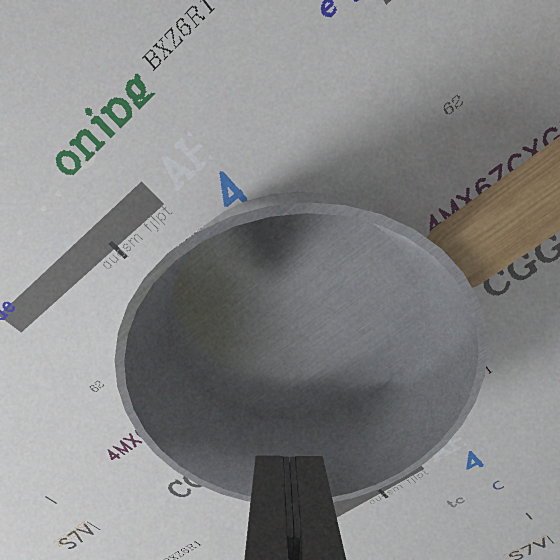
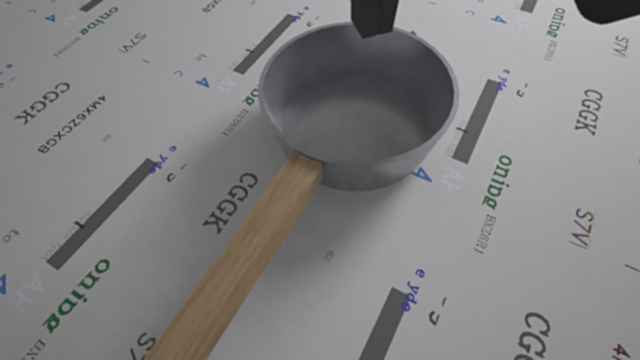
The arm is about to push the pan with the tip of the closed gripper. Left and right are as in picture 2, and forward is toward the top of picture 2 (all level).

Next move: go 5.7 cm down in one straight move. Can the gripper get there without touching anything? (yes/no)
yes
